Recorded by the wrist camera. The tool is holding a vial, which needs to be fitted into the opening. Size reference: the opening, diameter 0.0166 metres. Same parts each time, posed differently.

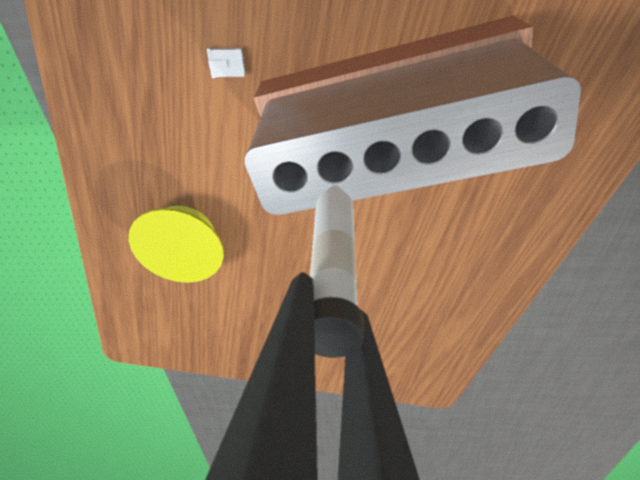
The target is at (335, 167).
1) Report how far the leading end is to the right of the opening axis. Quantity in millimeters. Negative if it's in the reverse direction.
+0.1
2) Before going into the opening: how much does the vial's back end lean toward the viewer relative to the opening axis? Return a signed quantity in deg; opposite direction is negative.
+0.1
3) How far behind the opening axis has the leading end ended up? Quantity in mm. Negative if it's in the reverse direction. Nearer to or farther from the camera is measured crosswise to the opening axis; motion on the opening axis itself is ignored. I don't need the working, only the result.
-0.4
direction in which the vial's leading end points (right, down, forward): [0.04, -0.62, 0.78]

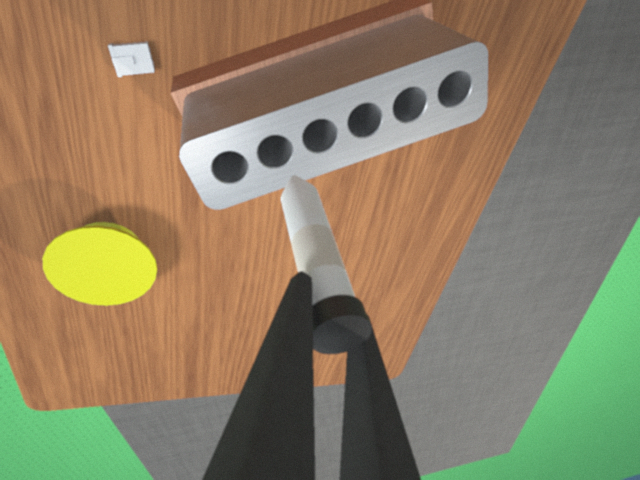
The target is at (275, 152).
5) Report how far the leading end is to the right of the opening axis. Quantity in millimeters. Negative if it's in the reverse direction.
+4.2
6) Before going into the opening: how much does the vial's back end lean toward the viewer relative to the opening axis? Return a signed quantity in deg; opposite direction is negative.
-3.2
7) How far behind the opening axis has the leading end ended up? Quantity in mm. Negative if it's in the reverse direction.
+2.1
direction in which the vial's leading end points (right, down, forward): [-0.20, -0.66, 0.72]

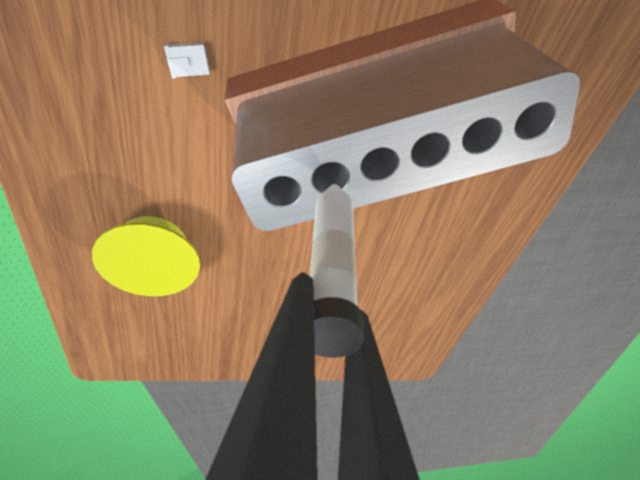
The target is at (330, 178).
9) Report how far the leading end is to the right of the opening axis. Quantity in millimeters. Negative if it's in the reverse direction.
+0.7
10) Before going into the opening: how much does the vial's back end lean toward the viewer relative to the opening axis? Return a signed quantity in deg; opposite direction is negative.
+5.8
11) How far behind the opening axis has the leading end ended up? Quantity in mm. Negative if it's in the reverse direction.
+2.0
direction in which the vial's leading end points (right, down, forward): [0.04, -0.63, 0.78]

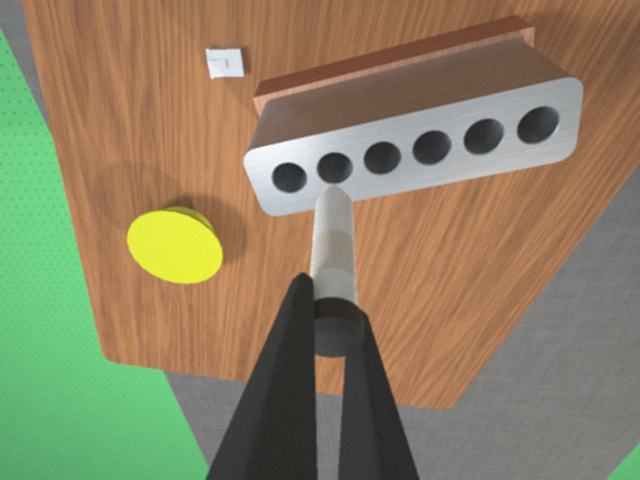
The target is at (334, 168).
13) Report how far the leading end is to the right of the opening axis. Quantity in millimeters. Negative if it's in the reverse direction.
0.0
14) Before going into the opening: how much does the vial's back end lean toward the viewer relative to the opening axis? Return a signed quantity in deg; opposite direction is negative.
0.0
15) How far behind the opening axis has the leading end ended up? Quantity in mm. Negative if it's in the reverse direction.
0.0
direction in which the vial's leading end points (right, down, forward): [0.04, -0.63, 0.78]

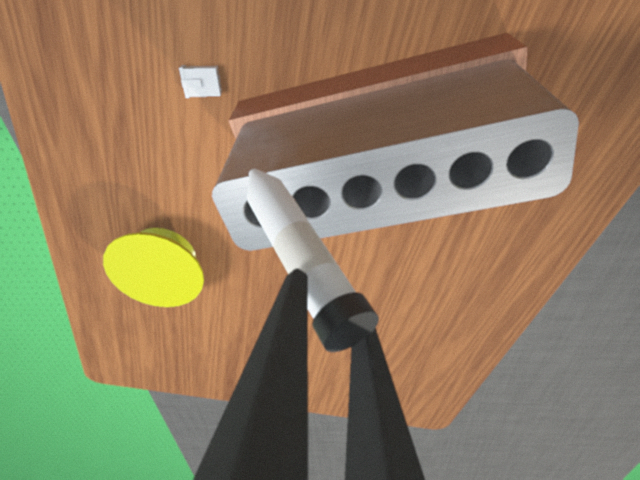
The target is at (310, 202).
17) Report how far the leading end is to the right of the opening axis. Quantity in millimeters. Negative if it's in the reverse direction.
-25.8
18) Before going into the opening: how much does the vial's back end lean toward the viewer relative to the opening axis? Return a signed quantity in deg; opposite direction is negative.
-2.5
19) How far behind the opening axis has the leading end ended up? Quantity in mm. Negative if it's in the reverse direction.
-10.6
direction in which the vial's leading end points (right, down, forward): [-0.44, -0.67, 0.60]

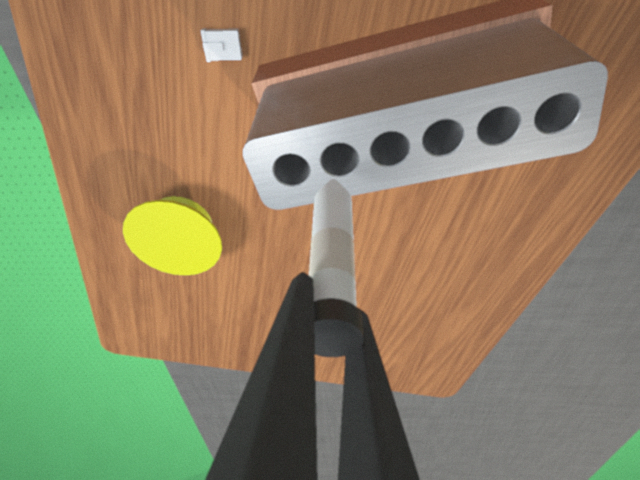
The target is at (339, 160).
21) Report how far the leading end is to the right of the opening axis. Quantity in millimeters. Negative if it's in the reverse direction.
-2.7
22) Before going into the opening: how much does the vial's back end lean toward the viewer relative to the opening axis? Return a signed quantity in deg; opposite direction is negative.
0.0
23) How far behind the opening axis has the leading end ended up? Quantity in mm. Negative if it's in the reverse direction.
+5.0
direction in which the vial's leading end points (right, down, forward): [0.04, -0.66, 0.75]

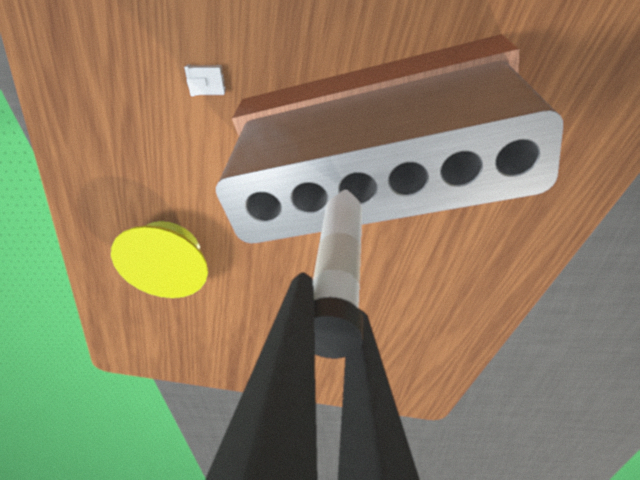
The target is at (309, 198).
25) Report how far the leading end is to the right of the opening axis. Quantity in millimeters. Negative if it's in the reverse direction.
+16.0
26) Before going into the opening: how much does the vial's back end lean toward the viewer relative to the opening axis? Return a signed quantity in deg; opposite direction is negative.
+2.4
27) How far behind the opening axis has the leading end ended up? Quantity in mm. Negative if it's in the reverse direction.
-6.0
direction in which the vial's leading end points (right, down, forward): [0.11, -0.60, 0.79]
